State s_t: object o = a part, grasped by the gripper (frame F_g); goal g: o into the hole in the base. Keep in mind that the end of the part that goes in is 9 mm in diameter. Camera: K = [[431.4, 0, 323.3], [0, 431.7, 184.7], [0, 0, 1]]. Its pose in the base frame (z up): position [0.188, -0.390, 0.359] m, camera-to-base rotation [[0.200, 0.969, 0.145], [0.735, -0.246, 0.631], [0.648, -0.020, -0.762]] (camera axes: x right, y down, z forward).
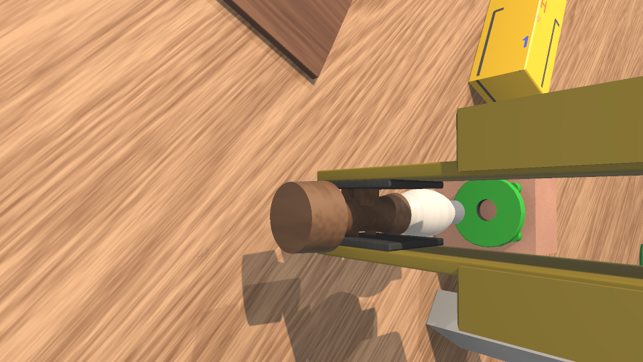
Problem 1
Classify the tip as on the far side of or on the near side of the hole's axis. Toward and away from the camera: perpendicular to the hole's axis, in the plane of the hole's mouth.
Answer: near side
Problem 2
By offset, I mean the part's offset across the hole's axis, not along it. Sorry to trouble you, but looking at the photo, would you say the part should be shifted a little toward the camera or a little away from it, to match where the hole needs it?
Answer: away
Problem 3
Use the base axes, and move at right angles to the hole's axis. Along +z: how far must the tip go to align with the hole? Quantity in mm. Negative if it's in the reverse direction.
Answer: -5
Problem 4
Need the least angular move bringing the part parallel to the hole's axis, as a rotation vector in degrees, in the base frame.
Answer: [0, 0, 0]
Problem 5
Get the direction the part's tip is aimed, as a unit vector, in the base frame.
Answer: [0.27, 0.96, 0.00]
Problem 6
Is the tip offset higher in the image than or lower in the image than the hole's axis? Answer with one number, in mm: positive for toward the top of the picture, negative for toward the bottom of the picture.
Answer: 0
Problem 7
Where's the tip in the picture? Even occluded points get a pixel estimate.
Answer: [454, 212]
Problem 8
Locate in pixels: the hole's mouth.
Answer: [486, 210]
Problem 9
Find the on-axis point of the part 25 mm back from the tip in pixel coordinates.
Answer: [413, 213]
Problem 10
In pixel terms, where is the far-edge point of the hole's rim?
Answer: [476, 210]
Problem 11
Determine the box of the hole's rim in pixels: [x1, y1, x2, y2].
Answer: [476, 199, 496, 220]
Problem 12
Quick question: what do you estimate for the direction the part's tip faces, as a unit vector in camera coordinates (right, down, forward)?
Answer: [0.76, 0.02, 0.65]
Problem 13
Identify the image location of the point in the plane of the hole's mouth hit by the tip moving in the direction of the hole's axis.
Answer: [496, 210]
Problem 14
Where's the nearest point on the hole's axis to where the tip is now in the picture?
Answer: [444, 211]
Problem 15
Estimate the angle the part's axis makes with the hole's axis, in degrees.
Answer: 0
